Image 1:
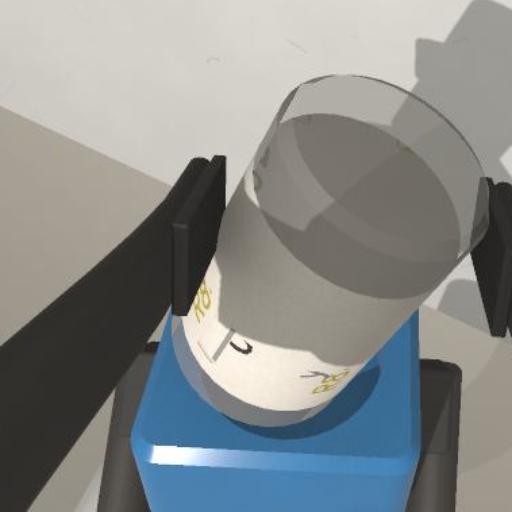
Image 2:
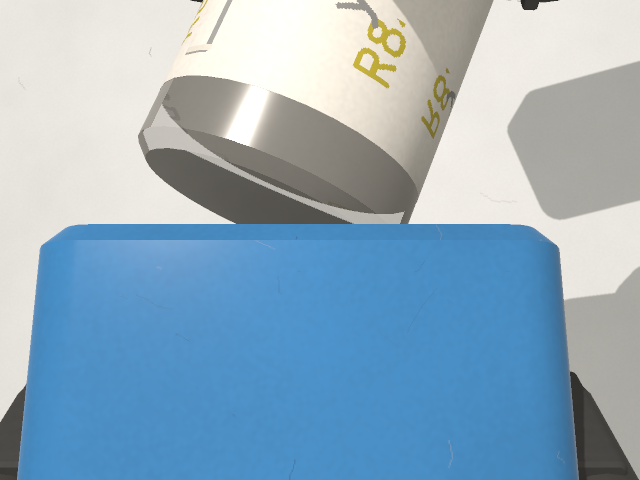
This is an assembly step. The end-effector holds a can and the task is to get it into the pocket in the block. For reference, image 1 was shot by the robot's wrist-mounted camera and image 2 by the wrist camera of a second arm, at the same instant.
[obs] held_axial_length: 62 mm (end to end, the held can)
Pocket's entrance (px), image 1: (294, 348)
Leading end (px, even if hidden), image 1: (262, 336)
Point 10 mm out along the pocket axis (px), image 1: (294, 323)
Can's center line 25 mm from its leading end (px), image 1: (307, 273)
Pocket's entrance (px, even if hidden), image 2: (308, 265)
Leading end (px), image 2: (263, 210)
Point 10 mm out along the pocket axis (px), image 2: (309, 199)
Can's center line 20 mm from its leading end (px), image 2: (314, 91)
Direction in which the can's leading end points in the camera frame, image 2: [-0.37, 0.91, -0.21]
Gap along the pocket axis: 8 mm
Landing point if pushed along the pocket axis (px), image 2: (262, 262)
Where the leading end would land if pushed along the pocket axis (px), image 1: (263, 355)
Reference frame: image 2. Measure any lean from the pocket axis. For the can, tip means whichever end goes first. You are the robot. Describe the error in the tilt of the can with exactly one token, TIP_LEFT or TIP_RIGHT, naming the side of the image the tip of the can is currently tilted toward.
TIP_LEFT
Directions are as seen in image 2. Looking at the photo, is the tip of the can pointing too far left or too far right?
It's pointing too far left.
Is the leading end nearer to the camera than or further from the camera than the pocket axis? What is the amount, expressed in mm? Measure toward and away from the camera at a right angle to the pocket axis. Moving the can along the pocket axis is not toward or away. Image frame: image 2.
2 mm nearer
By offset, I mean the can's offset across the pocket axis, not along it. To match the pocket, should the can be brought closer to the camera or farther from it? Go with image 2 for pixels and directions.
Farther
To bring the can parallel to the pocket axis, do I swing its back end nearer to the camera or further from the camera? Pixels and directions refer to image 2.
Further
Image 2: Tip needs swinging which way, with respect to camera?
Toward the camera.
